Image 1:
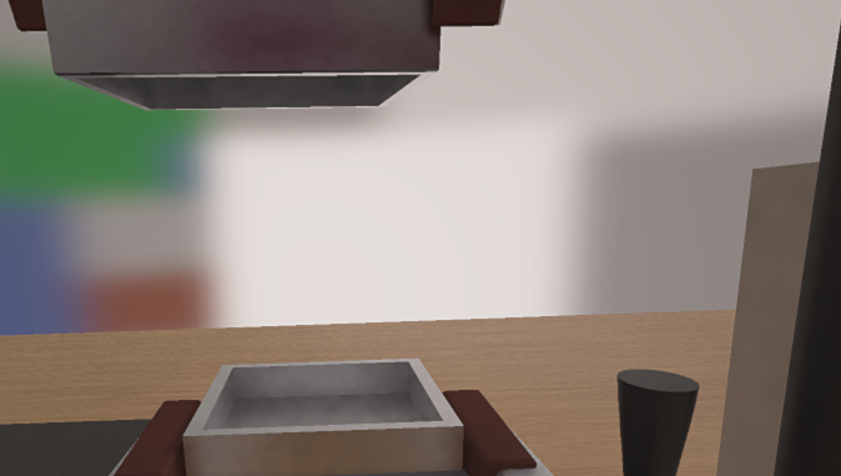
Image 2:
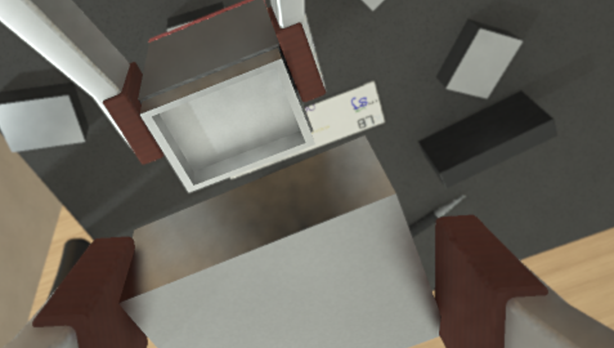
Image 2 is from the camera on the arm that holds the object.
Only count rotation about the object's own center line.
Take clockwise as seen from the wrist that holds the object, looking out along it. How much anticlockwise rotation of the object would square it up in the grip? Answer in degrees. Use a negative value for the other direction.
-19
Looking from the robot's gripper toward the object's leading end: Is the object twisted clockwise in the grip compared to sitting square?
no
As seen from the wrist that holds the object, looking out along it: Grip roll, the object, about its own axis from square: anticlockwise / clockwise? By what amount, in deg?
anticlockwise, 19°
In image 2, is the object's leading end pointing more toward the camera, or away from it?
away
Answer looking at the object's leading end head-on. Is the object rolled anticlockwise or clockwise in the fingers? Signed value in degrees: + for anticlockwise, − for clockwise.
-19
